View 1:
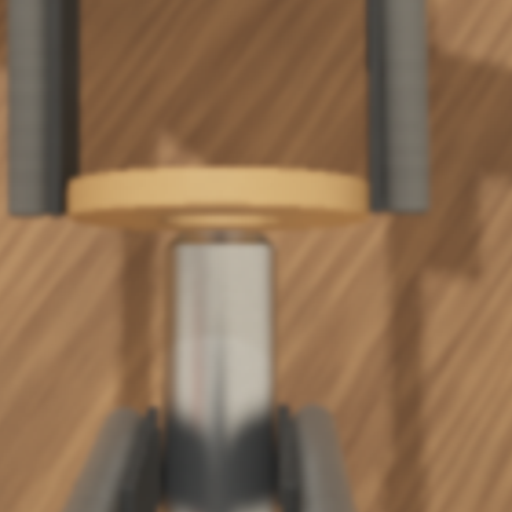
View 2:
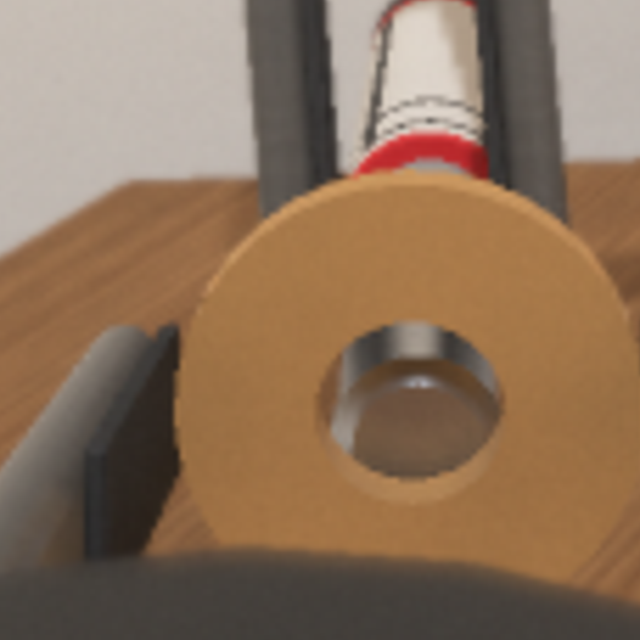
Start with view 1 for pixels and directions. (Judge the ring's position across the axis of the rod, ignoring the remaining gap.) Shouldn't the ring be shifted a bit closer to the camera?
No
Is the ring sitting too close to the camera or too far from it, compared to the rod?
Too close
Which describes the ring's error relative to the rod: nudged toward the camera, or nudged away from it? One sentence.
It's nudged toward the camera.
